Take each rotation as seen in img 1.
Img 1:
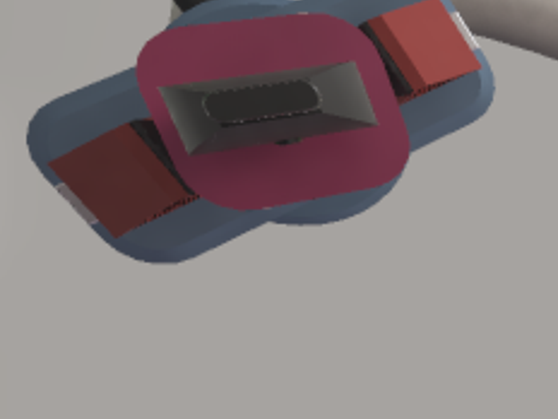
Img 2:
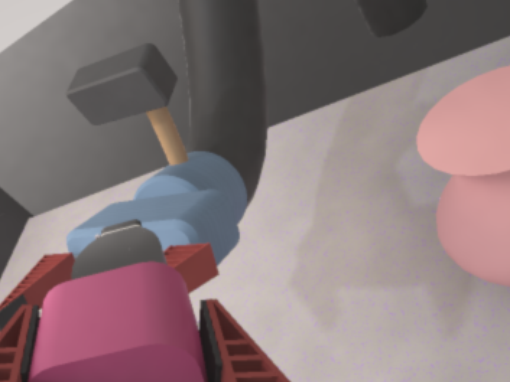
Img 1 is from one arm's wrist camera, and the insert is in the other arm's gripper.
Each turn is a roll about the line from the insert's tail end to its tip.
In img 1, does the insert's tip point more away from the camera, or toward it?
toward
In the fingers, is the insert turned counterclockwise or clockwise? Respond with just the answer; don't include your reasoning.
clockwise
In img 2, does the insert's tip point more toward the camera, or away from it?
away
